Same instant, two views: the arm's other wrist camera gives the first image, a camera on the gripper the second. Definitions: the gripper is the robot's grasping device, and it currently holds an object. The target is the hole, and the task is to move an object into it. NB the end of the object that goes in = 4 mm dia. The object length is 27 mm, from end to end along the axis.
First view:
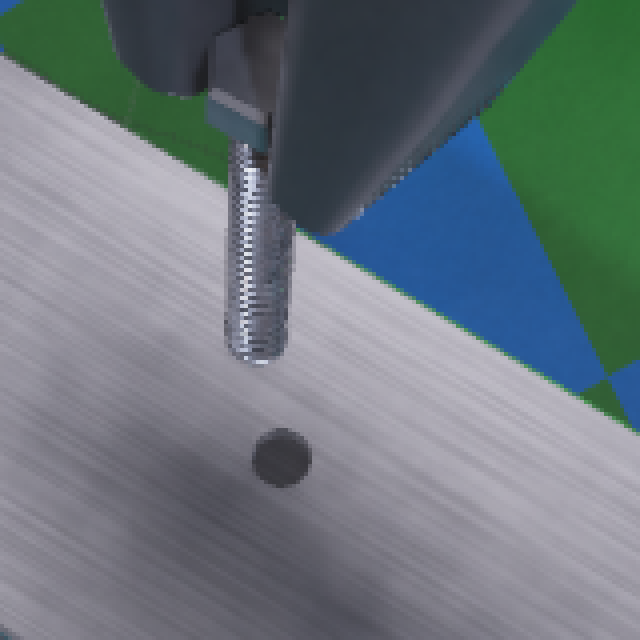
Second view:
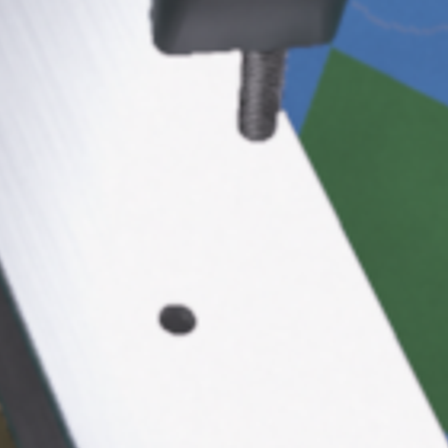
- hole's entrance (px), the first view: (281, 457)
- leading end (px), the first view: (256, 339)
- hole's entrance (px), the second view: (177, 319)
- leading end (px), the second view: (257, 125)
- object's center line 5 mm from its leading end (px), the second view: (260, 93)
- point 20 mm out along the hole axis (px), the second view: (212, 190)
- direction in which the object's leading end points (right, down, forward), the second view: [0.00, 0.28, 0.96]
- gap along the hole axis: 29.2 mm
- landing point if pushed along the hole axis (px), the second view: (199, 323)
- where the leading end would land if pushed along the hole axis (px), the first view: (255, 474)

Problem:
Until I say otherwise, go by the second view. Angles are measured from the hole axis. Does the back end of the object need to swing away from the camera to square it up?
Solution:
Yes

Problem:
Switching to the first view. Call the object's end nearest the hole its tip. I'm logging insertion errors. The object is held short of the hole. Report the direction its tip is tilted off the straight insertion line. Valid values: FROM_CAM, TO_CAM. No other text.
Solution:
TO_CAM

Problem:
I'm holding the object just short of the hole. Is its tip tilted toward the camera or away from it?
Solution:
Toward the camera.
